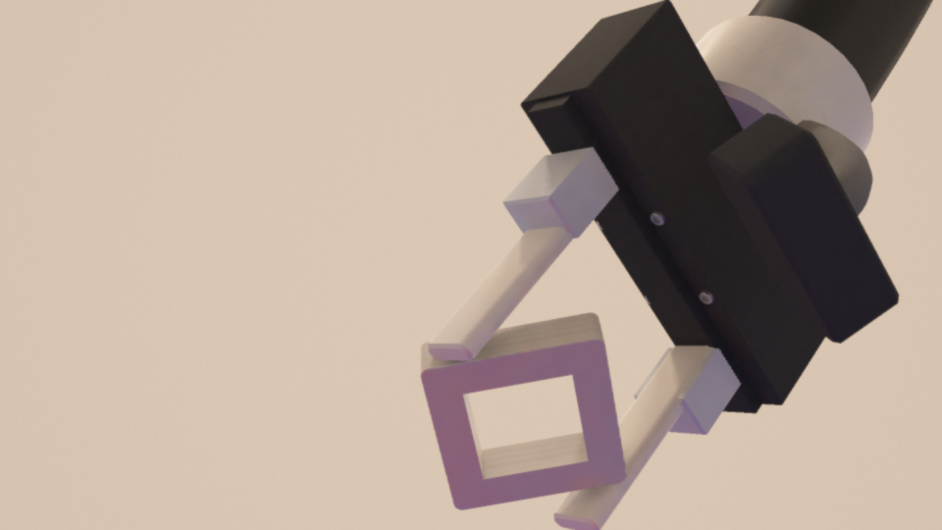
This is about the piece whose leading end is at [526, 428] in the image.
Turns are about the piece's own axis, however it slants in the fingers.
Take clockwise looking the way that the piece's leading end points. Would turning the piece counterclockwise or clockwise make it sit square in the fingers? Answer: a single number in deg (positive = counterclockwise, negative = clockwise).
-21
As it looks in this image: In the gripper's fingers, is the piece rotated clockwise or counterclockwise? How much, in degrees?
clockwise, 21 degrees
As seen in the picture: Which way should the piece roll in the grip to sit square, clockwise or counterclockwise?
counterclockwise
